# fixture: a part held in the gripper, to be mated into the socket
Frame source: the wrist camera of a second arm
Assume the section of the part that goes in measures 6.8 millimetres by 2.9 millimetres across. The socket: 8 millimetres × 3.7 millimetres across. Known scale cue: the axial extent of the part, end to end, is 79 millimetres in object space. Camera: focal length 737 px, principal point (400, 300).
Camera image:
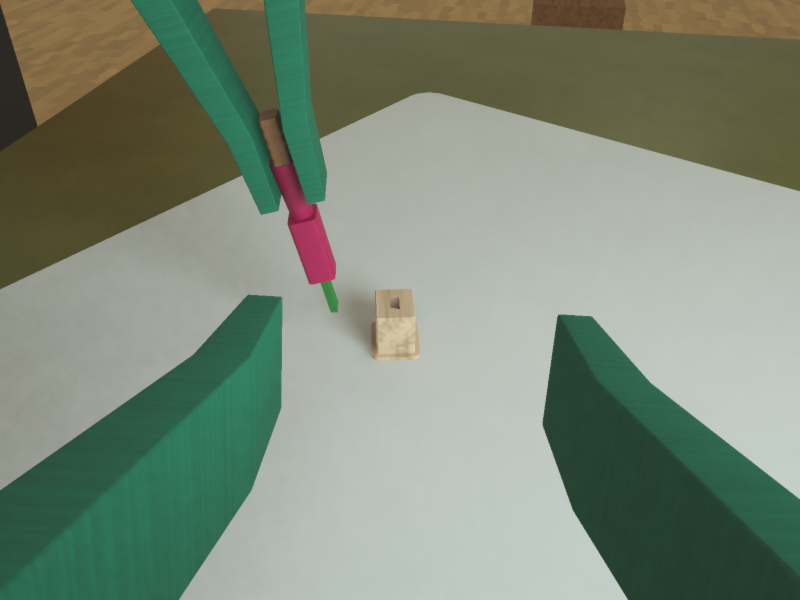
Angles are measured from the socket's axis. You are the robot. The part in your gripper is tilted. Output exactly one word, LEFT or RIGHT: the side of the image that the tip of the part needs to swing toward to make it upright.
LEFT
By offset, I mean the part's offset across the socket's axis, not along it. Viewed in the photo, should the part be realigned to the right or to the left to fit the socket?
Right
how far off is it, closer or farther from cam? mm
closer, 3.2 mm
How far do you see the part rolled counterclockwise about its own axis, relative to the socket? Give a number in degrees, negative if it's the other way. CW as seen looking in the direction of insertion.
0
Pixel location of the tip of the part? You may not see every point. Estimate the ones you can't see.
(334, 308)
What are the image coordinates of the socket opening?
(394, 303)
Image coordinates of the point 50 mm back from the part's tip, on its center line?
(295, 194)
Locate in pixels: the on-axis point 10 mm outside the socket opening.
(394, 282)
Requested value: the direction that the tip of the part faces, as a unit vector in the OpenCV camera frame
[0.22, 0.79, 0.57]
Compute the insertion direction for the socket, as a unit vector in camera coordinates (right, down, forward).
[0.00, 0.81, 0.59]
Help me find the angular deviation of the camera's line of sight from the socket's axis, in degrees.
54°
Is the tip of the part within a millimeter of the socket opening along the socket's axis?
yes
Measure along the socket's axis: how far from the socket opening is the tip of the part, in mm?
0.9 mm
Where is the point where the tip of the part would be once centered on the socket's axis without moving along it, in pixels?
(394, 301)
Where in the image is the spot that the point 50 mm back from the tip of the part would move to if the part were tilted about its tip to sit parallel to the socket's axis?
(327, 191)
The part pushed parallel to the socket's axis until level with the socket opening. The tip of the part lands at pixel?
(334, 310)
